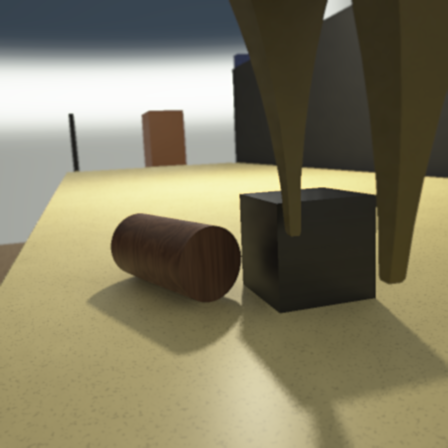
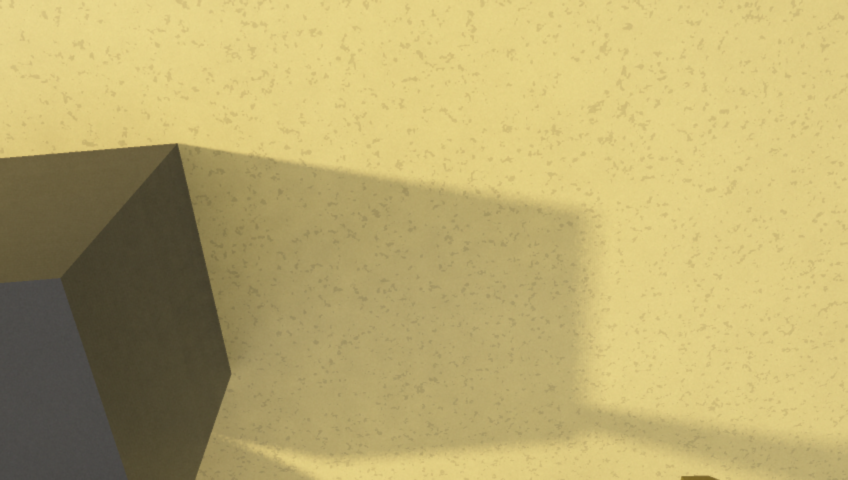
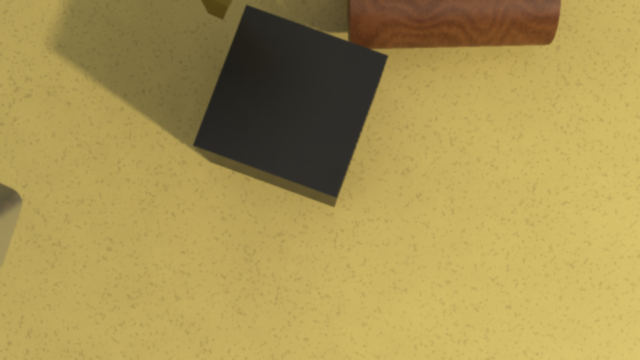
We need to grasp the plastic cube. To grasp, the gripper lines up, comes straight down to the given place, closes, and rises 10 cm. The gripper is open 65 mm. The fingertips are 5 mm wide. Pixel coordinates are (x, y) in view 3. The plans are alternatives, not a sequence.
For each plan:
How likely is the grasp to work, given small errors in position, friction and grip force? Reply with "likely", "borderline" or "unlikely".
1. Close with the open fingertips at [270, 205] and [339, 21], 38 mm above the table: likely
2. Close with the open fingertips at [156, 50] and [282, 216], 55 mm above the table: unlikely
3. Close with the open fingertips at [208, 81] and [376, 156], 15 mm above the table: likely
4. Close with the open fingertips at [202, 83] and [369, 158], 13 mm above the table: likely
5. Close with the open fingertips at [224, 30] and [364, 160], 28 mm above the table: likely
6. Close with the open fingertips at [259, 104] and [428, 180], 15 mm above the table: unlikely
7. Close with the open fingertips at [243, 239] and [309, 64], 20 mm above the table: unlikely
